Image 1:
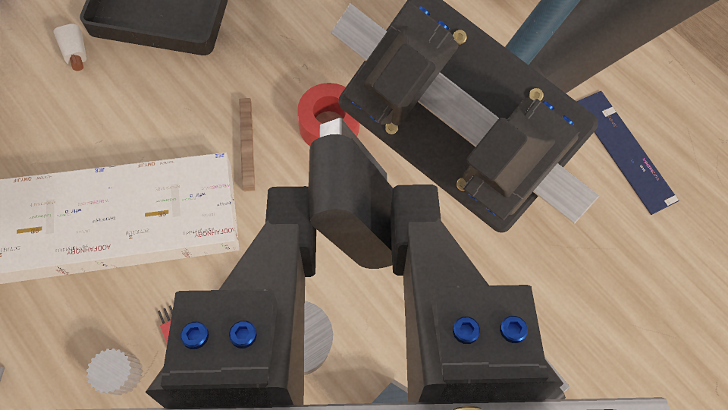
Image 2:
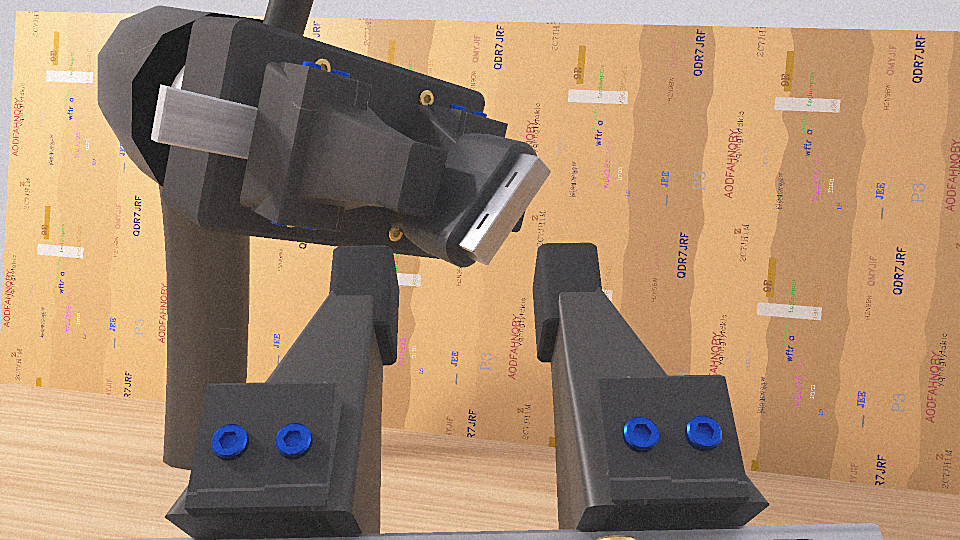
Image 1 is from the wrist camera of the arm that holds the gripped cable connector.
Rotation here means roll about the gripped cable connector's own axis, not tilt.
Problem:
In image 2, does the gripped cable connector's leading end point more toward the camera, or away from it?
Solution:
Toward

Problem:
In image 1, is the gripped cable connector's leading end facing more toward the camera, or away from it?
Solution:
Away

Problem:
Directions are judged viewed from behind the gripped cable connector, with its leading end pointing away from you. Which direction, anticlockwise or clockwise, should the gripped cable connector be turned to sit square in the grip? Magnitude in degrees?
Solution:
27° clockwise

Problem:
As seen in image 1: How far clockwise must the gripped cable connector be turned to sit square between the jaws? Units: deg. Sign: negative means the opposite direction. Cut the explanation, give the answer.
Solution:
27
